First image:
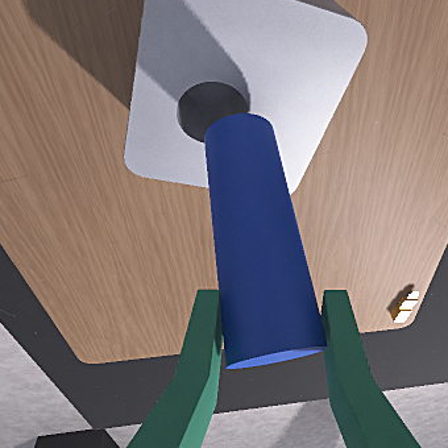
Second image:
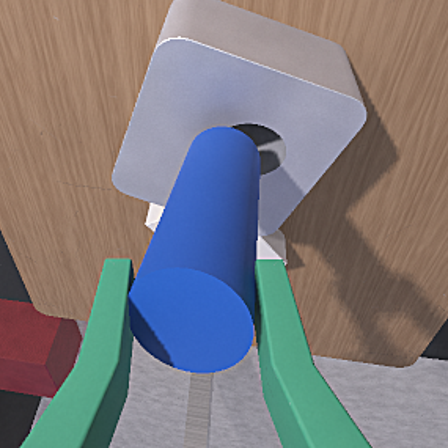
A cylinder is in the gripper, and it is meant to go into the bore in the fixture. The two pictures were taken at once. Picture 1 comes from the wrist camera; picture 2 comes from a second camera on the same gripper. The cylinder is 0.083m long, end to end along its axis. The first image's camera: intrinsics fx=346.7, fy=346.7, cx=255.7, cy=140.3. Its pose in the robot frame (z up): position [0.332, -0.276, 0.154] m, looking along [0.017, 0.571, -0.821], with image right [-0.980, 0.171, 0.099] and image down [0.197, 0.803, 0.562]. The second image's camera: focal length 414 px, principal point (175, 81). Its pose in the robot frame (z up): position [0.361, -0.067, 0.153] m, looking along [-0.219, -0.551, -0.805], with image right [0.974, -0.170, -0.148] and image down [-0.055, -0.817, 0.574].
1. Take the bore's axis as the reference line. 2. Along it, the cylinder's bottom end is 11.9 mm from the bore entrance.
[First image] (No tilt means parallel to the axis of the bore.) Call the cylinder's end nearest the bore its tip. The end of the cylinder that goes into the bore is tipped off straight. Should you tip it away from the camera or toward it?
away
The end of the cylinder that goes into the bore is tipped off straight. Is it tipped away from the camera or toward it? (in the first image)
toward
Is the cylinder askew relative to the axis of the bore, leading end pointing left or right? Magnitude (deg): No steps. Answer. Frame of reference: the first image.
left, 4°
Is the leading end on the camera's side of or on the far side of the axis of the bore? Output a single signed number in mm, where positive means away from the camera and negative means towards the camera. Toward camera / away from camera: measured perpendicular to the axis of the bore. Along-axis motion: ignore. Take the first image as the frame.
4.9
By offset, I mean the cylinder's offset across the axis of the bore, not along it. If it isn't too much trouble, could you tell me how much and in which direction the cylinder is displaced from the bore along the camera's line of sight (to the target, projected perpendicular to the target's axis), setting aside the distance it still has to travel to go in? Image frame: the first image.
4.9 mm away from the camera
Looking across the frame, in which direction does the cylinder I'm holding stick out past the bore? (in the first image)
To the right.
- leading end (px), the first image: (239, 136)
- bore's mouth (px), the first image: (212, 114)
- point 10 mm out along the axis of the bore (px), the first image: (212, 126)
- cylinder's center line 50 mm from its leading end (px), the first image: (258, 249)
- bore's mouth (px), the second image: (249, 151)
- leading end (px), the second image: (223, 160)
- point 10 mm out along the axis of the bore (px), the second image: (249, 167)
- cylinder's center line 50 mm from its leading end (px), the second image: (207, 234)
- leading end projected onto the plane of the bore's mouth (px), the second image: (225, 140)
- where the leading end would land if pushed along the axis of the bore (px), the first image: (237, 122)
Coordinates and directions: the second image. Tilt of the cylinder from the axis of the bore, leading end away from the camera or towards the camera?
away
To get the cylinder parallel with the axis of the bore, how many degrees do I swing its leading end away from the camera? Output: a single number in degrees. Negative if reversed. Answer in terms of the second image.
-19
